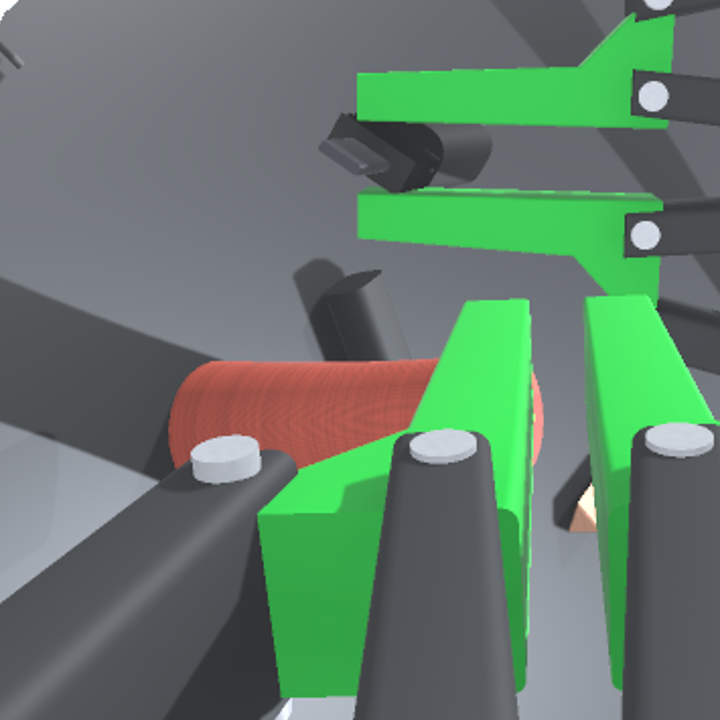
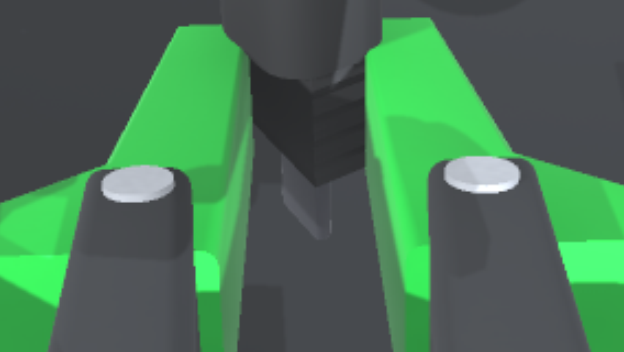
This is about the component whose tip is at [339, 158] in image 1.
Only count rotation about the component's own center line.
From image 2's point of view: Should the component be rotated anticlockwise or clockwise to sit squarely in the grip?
Clockwise
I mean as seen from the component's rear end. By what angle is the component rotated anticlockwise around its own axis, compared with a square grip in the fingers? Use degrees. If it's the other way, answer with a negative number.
30
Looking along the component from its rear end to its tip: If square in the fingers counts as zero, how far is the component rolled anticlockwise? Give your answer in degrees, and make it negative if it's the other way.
30
